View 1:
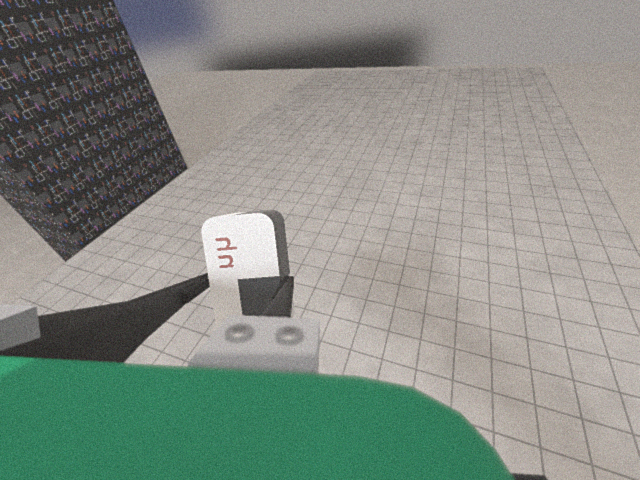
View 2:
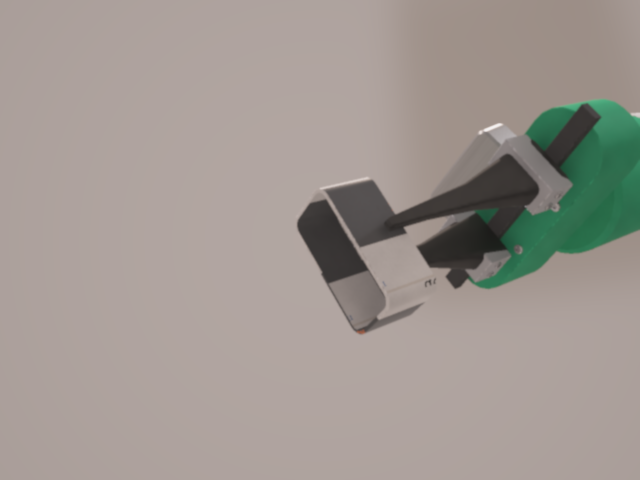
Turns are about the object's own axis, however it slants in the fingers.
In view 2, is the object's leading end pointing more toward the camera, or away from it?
Toward
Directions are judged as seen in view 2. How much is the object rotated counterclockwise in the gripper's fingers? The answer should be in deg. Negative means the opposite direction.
-7
